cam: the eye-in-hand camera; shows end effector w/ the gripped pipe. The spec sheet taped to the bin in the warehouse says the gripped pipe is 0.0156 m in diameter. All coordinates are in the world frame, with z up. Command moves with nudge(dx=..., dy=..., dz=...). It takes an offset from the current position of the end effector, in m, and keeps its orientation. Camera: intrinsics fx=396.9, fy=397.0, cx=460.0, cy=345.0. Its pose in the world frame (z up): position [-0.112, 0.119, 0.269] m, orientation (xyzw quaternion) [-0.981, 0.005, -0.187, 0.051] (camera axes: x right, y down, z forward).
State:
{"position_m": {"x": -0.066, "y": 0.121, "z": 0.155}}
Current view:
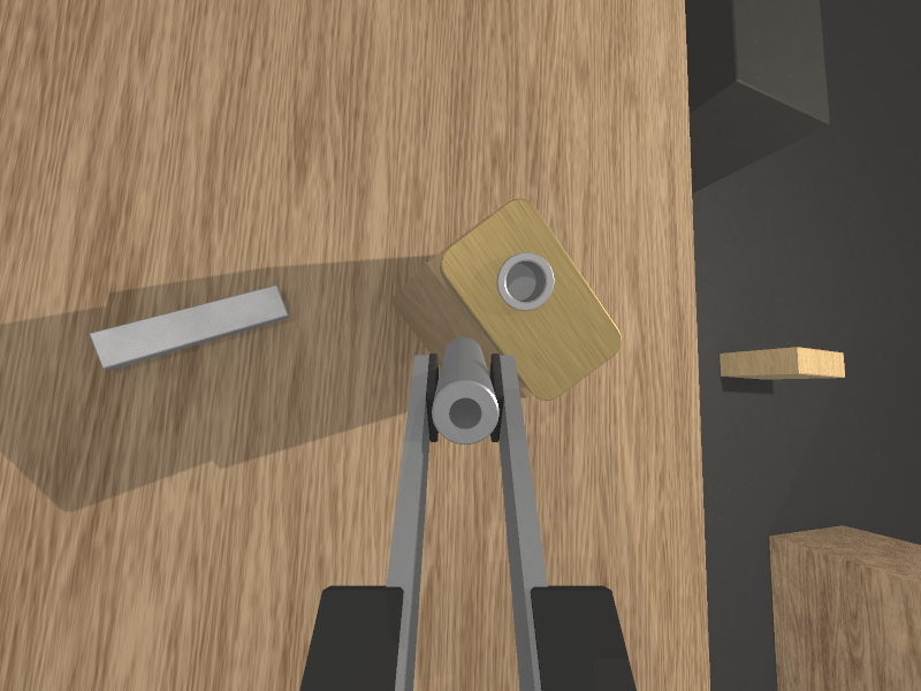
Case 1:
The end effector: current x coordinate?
-0.066 m
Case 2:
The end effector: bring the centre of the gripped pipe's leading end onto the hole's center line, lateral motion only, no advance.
nudge(dx=0.024, dy=0.029, dz=0.015)
